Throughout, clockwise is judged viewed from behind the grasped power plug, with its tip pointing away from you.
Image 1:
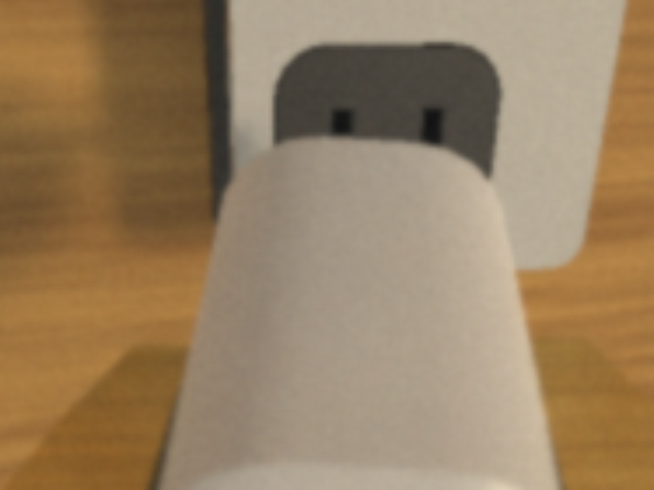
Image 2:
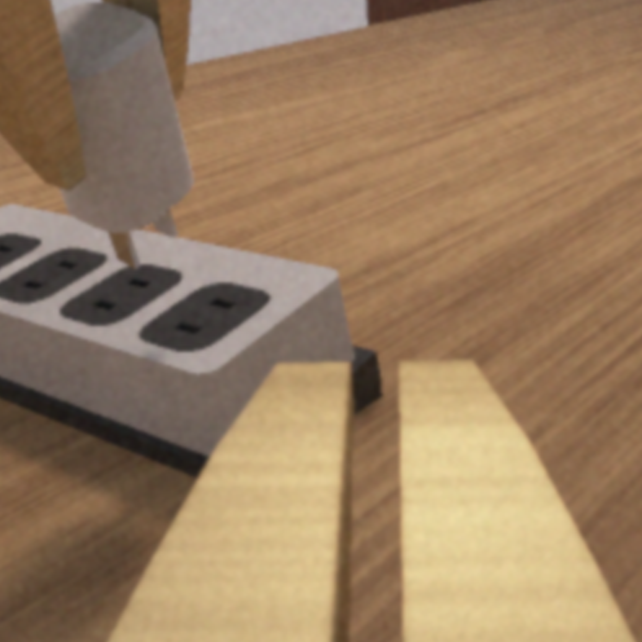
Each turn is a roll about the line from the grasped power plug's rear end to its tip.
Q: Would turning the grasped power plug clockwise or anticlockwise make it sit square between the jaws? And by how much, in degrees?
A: anticlockwise, 6°

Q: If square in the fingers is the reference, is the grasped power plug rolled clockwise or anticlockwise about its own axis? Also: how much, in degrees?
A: clockwise, 6°
